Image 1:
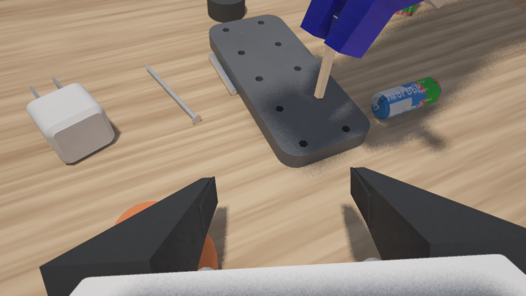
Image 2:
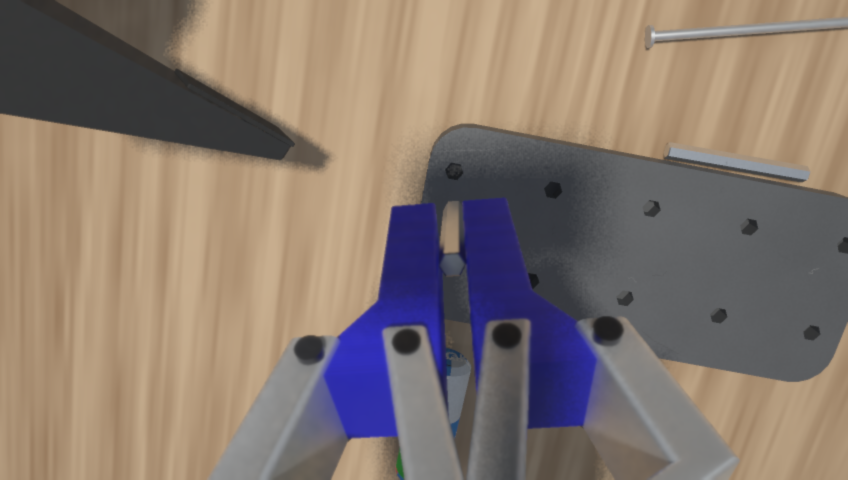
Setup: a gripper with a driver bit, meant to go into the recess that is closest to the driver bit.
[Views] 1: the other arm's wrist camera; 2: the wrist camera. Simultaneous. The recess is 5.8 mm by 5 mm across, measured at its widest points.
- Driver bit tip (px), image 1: (318, 95)
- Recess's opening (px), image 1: (303, 143)
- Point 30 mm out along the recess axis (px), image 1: (311, 106)
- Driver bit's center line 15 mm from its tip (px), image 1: (324, 72)
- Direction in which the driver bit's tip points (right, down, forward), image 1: [-0.07, 0.60, 0.80]
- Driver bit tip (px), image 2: (453, 209)
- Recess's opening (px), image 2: (454, 171)
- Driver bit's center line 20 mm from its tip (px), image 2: (453, 230)
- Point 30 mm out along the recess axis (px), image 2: (455, 192)
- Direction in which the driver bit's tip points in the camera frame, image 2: [0.05, -0.27, 0.96]
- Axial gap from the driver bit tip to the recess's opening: 36.6 mm
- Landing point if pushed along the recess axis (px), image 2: (452, 180)
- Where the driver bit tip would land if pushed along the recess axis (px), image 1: (307, 142)
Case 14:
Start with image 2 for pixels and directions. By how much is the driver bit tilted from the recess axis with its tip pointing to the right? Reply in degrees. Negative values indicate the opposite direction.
1
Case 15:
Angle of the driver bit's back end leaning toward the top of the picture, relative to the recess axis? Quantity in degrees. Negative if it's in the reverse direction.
1
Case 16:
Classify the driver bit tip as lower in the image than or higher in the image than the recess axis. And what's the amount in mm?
2.9 mm lower
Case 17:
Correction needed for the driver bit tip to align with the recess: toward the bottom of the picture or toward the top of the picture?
Up
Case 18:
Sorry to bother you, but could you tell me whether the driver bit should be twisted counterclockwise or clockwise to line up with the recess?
Clockwise
